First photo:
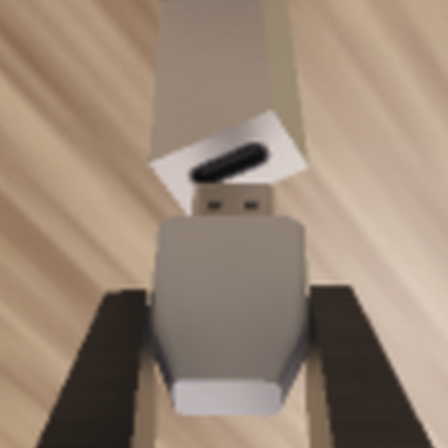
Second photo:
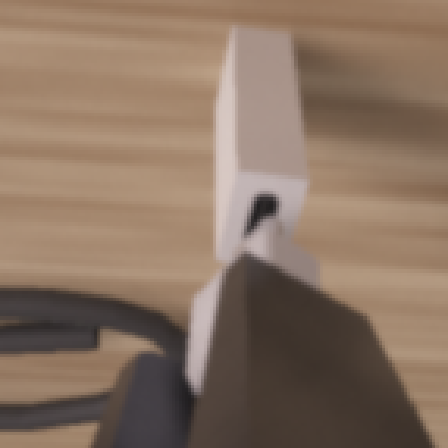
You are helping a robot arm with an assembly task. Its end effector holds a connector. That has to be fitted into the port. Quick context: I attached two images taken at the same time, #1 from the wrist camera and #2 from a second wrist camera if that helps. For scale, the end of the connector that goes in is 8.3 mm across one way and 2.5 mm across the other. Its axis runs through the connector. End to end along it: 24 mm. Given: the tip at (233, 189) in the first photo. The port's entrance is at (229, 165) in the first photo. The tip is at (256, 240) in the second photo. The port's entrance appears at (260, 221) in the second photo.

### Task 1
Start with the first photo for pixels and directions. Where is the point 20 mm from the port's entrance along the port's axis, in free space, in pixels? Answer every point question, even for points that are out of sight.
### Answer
(233, 311)
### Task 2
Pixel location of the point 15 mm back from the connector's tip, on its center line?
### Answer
(229, 309)
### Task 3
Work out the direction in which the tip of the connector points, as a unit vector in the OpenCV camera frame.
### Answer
[0.04, -0.66, 0.75]
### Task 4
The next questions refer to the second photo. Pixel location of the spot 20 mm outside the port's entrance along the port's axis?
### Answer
(268, 355)
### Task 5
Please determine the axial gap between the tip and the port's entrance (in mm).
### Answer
3
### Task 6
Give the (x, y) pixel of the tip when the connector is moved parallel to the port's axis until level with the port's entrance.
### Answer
(255, 222)
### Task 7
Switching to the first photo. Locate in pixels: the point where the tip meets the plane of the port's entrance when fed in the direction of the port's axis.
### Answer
(233, 168)
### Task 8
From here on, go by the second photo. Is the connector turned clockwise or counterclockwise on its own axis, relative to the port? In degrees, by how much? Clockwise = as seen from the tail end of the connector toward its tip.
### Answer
27 deg clockwise
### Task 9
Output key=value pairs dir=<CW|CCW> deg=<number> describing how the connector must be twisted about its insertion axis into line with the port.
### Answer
dir=CCW deg=27
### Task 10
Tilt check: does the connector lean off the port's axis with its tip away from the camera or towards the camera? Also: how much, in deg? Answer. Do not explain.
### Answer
6 deg away
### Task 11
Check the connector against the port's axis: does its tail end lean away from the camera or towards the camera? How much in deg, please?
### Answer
6 deg towards
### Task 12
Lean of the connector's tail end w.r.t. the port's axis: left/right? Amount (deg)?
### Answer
2 deg left
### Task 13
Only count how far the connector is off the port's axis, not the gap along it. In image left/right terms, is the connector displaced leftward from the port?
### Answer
Yes
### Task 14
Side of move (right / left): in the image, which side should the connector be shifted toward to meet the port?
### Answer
Right
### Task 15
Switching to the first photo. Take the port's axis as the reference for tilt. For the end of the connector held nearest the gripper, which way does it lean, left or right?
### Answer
left
